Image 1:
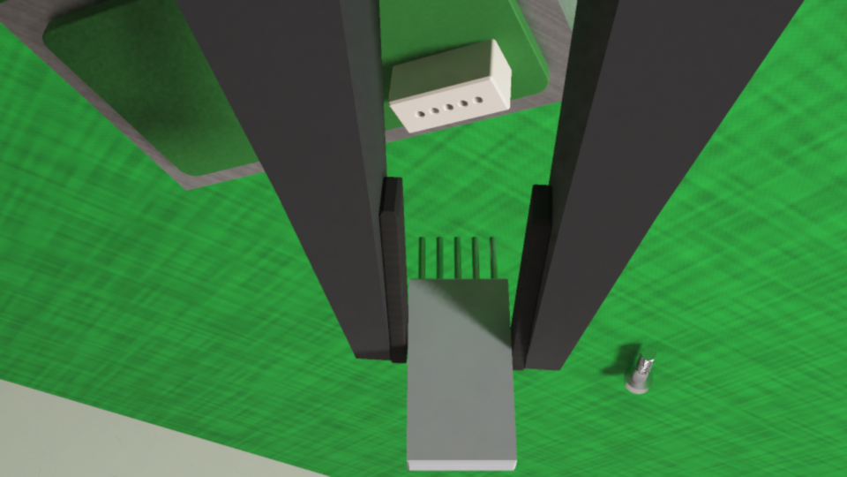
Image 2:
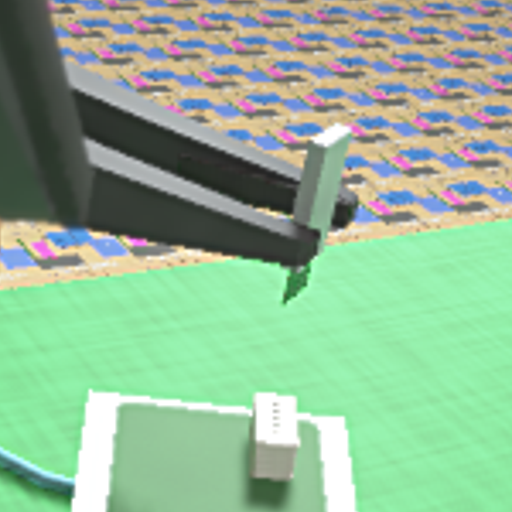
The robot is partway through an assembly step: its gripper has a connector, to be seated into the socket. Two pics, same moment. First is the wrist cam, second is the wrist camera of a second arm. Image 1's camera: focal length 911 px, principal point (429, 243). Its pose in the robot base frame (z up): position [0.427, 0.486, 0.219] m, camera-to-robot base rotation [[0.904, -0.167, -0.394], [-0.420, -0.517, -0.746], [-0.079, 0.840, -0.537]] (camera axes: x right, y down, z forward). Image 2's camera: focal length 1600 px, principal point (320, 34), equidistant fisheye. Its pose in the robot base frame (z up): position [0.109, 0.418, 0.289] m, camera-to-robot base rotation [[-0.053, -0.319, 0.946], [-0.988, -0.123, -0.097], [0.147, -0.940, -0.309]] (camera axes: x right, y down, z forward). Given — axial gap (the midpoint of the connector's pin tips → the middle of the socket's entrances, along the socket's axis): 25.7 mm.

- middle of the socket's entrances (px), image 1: (448, 107)
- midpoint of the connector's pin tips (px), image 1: (457, 238)
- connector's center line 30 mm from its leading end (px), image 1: (461, 441)
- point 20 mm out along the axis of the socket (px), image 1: (439, 209)
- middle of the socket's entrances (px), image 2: (276, 418)
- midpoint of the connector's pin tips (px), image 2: (293, 295)
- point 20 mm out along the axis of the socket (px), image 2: (290, 330)
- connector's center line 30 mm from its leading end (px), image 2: (327, 150)
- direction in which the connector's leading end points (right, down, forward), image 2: [-0.21, 0.94, 0.25]
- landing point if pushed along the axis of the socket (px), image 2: (275, 409)
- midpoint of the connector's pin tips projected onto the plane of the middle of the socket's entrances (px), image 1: (467, 102)
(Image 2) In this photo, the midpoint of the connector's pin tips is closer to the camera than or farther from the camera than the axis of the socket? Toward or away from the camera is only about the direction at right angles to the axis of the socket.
farther
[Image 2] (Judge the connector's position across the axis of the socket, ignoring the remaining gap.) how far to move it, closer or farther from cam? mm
closer, 3.3 mm
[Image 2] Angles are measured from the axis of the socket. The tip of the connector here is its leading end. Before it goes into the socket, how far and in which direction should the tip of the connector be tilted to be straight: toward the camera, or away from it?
4° away from the camera
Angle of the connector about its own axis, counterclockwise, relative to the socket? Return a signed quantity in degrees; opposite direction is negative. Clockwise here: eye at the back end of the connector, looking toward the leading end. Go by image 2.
-25
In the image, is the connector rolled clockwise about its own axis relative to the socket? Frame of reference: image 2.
yes
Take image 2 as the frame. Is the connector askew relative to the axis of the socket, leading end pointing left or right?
left
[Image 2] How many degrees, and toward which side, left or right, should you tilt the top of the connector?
4 degrees, left
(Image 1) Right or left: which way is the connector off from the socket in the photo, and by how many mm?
Right, 3.0 mm
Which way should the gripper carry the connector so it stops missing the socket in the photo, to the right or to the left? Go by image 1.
It should carry it to the left.
